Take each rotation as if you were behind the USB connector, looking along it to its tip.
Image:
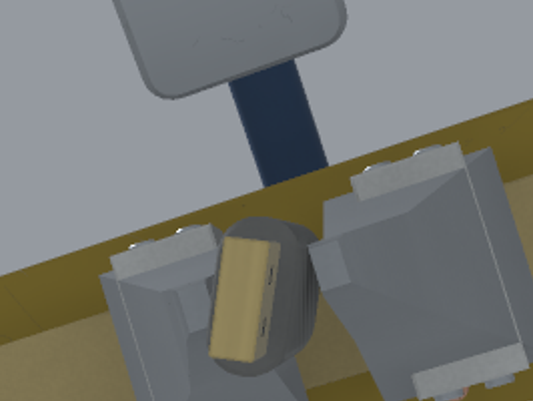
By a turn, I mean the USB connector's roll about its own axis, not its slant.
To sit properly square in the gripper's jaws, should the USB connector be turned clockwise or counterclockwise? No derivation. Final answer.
clockwise
